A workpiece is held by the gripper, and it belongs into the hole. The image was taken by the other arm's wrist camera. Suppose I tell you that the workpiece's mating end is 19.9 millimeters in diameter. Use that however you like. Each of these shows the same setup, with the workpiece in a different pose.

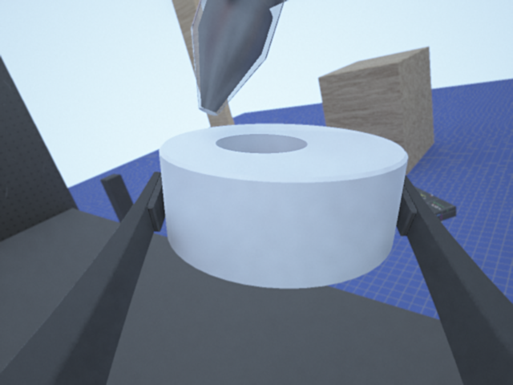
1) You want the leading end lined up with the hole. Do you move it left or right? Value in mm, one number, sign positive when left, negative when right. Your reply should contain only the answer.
-13

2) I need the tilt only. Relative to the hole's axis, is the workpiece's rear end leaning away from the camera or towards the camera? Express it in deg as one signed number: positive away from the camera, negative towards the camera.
20
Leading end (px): (208, 111)
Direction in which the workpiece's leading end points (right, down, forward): [-0.30, 0.95, -0.01]

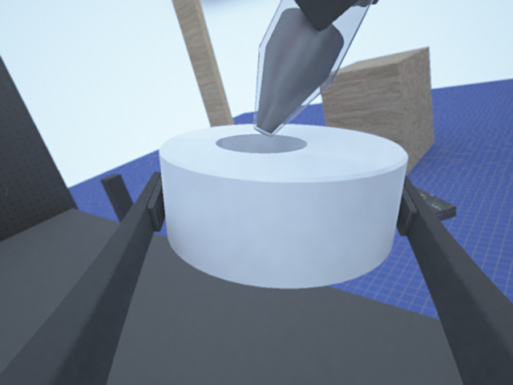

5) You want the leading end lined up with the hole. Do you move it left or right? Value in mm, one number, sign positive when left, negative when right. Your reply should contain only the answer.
0

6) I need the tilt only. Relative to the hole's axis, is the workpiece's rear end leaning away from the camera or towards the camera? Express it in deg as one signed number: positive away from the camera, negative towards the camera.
17
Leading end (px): (262, 132)
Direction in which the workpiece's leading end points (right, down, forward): [-0.44, 0.90, 0.06]
